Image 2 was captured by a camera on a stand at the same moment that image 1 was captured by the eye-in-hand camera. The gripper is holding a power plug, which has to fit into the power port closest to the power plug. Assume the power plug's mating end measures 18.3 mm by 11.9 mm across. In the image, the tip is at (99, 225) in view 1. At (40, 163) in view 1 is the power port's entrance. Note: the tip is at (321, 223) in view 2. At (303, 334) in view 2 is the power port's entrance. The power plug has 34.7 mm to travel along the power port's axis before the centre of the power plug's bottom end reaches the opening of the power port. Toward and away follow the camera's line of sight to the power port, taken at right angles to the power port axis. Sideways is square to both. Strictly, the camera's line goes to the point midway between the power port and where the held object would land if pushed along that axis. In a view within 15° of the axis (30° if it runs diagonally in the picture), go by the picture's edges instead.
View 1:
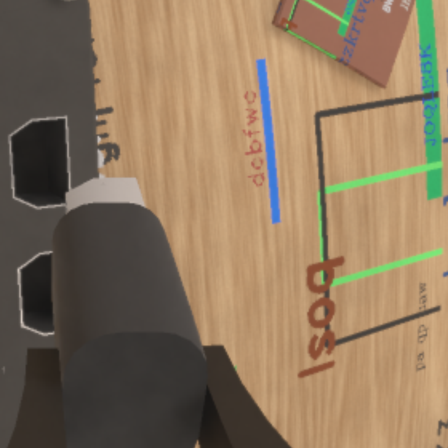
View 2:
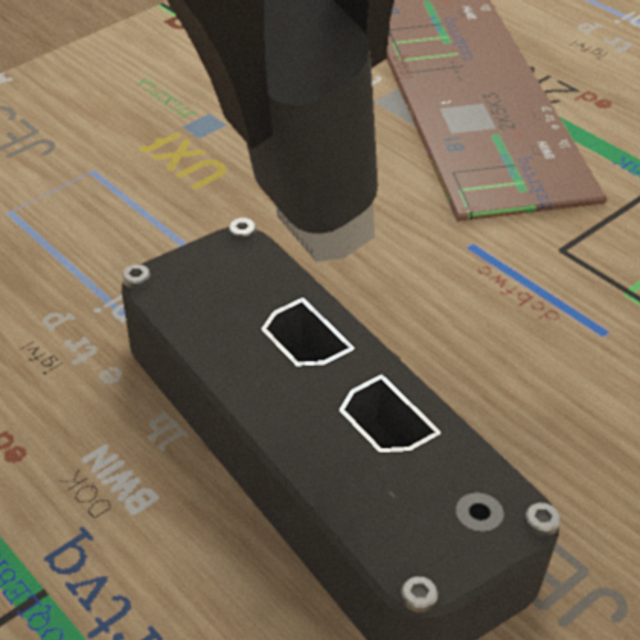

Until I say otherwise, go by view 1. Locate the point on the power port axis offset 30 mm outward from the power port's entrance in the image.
(90, 189)

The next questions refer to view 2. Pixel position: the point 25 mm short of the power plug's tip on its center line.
(309, 144)

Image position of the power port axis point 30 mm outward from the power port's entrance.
(305, 226)

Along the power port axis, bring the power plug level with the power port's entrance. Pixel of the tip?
(317, 350)

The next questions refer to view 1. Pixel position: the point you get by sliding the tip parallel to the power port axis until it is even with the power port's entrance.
(40, 189)

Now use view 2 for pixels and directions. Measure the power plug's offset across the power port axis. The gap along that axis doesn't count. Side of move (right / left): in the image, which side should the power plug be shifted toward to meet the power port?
Left

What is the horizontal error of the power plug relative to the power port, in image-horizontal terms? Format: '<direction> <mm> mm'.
right 3.1 mm

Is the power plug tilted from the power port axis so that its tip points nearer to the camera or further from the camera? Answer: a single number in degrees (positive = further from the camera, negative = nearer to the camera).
19

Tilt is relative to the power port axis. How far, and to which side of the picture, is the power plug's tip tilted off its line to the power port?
6° to the right

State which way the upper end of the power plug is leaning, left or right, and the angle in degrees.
Left, 6 degrees

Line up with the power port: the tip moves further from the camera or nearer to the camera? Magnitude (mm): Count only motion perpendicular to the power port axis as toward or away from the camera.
4.6 mm further

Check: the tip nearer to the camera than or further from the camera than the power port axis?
Nearer

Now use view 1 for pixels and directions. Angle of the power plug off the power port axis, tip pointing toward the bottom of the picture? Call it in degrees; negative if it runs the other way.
-19
